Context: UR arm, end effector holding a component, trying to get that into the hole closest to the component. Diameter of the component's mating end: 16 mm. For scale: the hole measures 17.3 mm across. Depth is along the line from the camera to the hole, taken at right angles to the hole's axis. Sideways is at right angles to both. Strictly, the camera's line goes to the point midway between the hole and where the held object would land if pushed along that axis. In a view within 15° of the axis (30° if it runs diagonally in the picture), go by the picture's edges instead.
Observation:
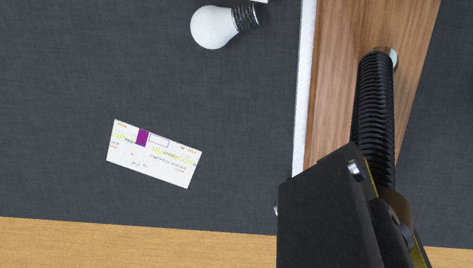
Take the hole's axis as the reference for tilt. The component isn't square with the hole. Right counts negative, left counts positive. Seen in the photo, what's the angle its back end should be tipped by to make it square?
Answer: -10°
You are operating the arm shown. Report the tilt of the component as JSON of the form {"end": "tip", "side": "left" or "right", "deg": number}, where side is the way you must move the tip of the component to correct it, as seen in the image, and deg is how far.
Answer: {"end": "tip", "side": "left", "deg": 10}
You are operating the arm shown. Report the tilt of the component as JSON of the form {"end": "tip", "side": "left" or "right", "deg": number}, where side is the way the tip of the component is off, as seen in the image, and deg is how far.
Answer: {"end": "tip", "side": "right", "deg": 10}
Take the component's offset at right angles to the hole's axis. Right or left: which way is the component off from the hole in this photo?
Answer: It's off to the left.
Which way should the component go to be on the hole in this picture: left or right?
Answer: right
